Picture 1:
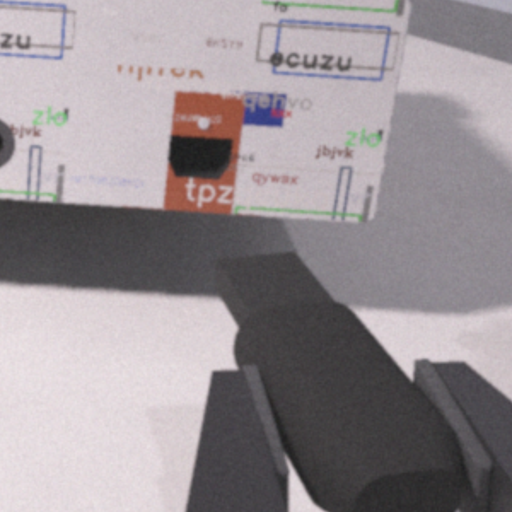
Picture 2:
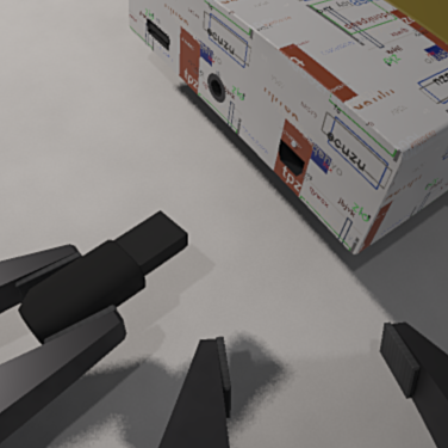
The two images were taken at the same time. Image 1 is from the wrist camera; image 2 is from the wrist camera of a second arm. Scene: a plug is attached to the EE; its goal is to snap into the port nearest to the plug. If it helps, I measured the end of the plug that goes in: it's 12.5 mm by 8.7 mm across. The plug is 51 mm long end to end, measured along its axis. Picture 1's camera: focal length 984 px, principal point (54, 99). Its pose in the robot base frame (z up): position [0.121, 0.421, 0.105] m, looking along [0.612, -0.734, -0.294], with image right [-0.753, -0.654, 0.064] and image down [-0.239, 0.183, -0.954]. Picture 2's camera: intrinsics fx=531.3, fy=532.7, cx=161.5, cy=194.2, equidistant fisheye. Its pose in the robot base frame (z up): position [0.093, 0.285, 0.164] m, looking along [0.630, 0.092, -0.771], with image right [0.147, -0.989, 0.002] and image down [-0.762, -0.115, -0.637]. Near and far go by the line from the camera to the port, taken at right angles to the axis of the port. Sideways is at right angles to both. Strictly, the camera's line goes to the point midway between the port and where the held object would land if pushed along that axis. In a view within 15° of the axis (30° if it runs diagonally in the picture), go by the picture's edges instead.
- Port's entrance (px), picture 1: (199, 157)
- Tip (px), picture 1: (254, 280)
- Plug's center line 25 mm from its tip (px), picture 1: (315, 368)
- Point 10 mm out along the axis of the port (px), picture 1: (205, 176)
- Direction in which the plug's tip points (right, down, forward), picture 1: [-0.13, -0.29, 0.95]
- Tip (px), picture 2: (175, 230)
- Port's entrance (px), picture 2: (290, 159)
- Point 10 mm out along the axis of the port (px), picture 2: (267, 170)
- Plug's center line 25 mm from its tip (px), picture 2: (107, 276)
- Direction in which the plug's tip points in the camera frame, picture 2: [0.77, -0.48, 0.42]
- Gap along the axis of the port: 47.4 mm
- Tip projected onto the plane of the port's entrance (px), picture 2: (295, 170)
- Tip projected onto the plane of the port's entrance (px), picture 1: (214, 169)
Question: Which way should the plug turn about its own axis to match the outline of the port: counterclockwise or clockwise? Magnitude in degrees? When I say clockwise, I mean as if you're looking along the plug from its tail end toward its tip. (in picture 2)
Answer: 7.0° clockwise
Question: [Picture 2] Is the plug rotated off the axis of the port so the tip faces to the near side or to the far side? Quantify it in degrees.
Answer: 5.1° to the far side
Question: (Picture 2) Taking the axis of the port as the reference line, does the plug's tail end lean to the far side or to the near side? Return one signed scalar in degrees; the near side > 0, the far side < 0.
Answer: 5.1
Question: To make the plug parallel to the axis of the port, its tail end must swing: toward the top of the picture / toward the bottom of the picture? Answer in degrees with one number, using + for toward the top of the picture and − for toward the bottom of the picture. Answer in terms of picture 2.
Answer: 6.8
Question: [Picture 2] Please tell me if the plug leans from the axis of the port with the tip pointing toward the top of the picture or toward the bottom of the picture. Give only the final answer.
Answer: Up
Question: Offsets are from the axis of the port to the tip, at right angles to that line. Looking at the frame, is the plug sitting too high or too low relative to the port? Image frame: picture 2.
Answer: Too low
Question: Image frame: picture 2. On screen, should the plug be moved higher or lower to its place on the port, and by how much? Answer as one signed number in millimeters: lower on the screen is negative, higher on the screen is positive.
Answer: +3.9 mm
